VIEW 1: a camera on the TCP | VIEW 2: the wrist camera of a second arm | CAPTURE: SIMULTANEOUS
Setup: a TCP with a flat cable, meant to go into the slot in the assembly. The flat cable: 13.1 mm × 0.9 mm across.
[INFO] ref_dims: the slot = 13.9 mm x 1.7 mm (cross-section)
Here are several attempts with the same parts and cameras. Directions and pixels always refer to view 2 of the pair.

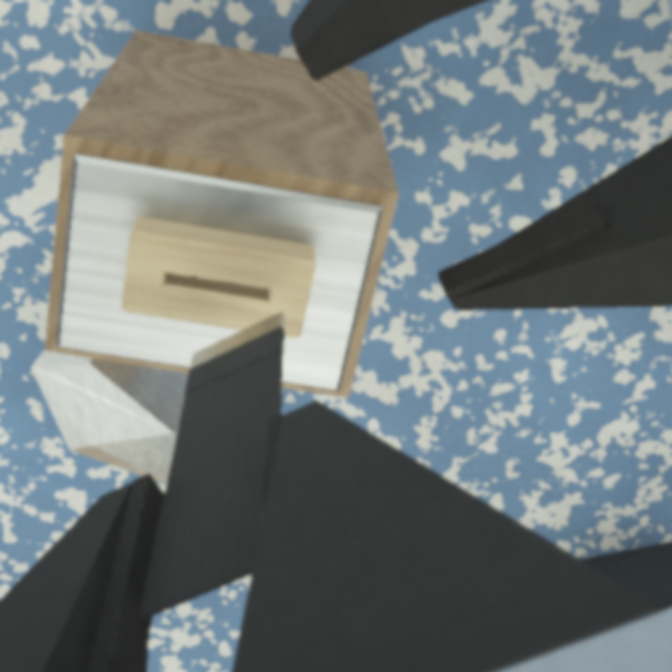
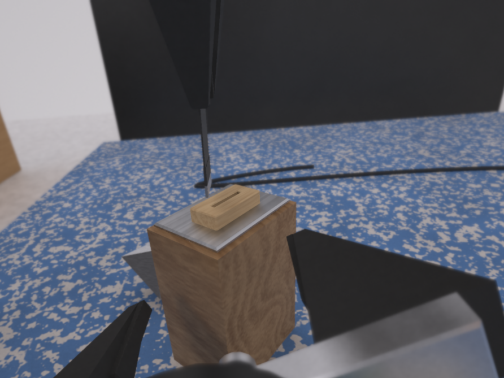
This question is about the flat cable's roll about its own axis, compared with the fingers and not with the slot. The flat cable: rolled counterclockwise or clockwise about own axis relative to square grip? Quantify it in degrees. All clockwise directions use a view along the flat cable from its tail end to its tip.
0°

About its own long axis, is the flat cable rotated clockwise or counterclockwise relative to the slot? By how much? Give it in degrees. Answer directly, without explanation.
counterclockwise, 38°

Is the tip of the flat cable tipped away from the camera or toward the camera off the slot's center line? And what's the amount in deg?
away, 1°

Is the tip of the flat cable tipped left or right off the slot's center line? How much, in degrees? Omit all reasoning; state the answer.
left, 2°

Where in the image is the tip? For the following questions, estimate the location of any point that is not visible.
(208, 189)

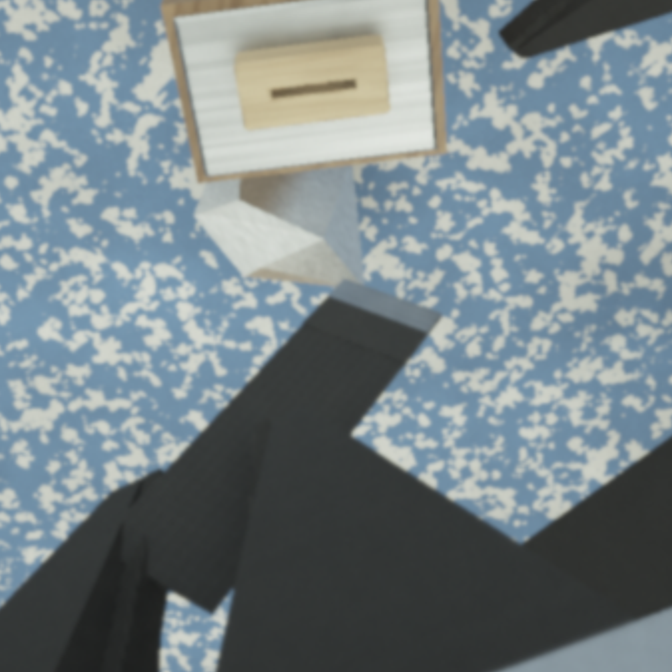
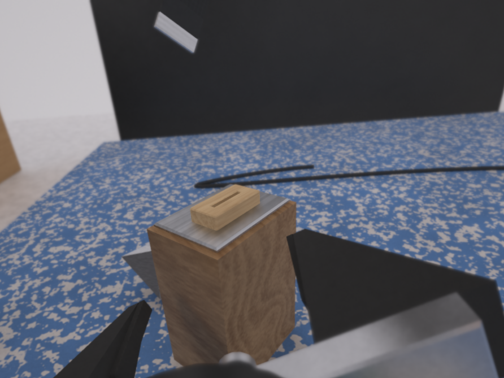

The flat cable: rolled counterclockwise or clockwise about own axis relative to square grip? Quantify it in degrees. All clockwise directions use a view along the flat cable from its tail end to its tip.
clockwise, 32°

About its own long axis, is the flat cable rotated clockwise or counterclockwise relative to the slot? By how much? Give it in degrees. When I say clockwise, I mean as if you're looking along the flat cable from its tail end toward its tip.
clockwise, 8°

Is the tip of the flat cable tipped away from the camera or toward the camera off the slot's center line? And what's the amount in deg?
toward, 23°

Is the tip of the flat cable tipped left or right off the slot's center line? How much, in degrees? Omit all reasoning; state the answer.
left, 23°

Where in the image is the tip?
(174, 40)

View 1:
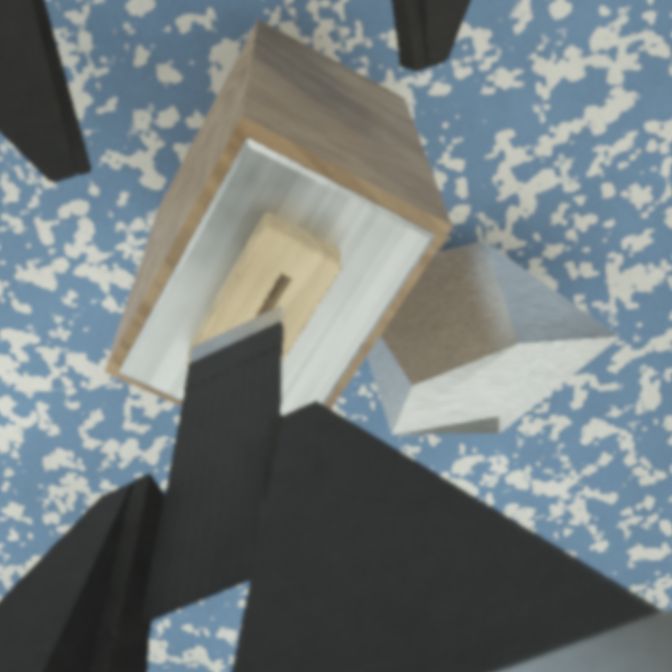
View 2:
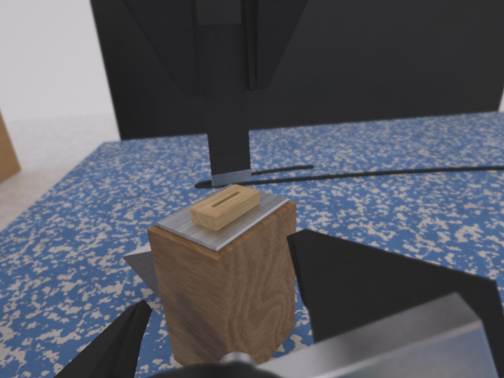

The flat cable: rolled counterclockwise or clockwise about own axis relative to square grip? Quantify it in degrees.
0°

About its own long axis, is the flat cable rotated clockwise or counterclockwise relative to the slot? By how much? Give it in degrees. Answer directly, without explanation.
clockwise, 34°

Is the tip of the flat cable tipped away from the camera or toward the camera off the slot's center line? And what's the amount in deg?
0°

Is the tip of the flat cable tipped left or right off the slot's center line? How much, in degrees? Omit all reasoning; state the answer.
0°

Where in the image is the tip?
(232, 183)

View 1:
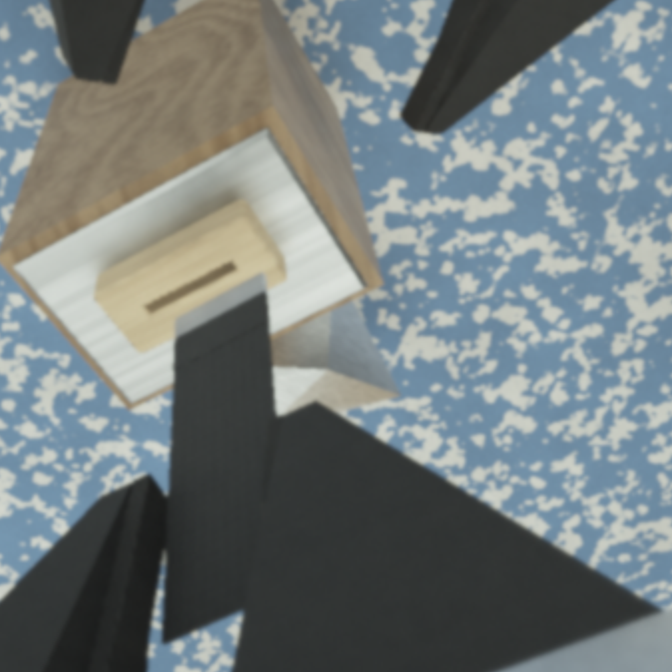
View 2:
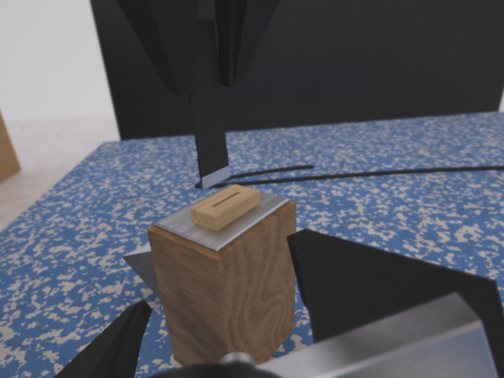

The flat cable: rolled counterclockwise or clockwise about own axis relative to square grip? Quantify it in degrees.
counterclockwise, 4°

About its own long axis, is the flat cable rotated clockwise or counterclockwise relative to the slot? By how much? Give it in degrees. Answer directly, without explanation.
counterclockwise, 2°

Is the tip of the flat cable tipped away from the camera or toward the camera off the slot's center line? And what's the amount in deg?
toward, 2°

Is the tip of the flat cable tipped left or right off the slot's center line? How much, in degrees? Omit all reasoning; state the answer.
right, 1°

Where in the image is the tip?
(216, 183)

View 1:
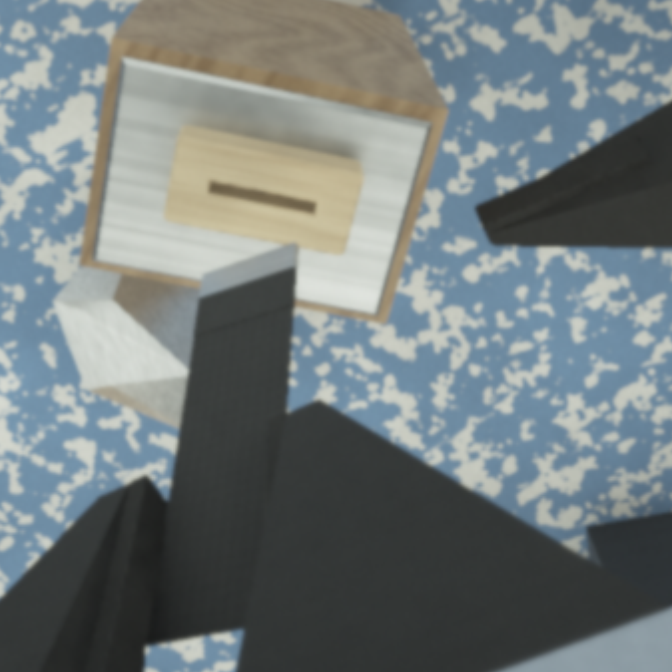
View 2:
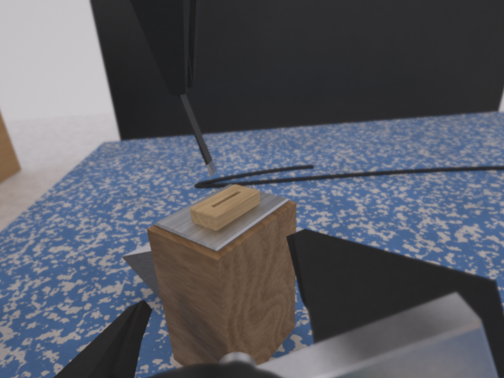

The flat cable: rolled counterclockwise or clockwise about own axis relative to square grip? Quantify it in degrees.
counterclockwise, 2°

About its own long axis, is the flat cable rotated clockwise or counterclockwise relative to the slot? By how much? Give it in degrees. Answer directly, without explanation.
counterclockwise, 40°

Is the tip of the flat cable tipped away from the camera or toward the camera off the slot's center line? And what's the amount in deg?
toward, 14°

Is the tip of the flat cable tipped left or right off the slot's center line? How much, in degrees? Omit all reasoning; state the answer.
right, 16°

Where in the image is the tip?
(213, 173)
